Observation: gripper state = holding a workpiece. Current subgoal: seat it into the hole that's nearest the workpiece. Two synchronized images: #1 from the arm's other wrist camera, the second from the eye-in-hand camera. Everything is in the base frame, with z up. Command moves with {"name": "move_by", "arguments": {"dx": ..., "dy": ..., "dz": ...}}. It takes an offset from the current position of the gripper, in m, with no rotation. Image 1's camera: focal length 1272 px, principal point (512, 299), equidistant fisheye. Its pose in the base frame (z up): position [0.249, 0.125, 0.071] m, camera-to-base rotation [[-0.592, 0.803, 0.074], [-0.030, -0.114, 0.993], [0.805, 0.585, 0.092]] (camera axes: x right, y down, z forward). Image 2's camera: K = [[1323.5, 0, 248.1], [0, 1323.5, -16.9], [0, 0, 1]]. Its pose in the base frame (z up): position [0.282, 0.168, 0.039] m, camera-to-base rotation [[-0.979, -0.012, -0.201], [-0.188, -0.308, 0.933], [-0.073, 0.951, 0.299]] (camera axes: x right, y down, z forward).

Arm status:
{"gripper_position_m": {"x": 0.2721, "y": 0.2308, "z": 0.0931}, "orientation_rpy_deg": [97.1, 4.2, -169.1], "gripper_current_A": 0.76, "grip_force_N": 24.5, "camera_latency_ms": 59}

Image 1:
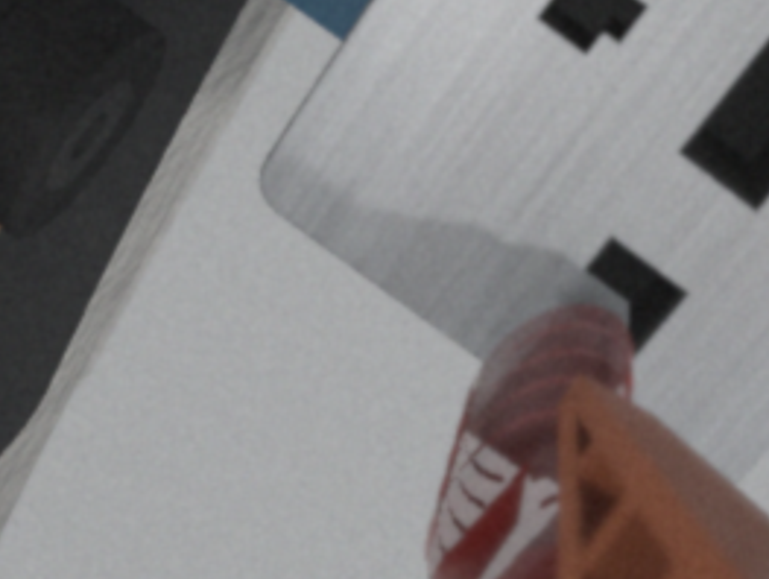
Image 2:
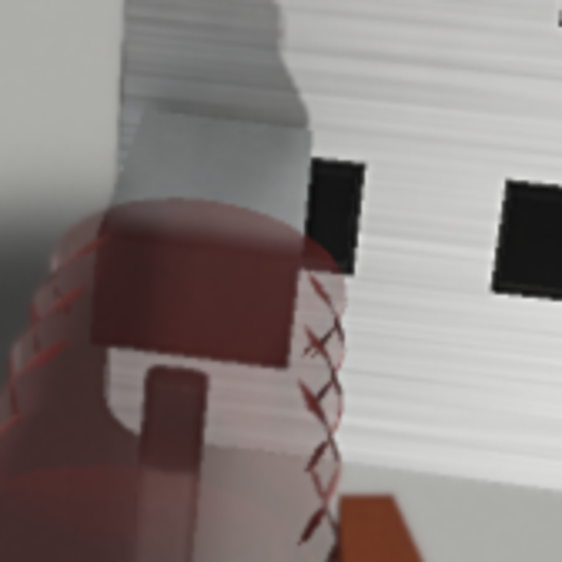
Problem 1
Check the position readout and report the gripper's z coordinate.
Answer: 0.0931 m
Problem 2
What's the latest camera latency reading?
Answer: 59 ms
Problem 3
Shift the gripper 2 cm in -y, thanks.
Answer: {"name": "move_by", "arguments": {"dx": 0.0000, "dy": -0.0200, "dz": 0.0000}}
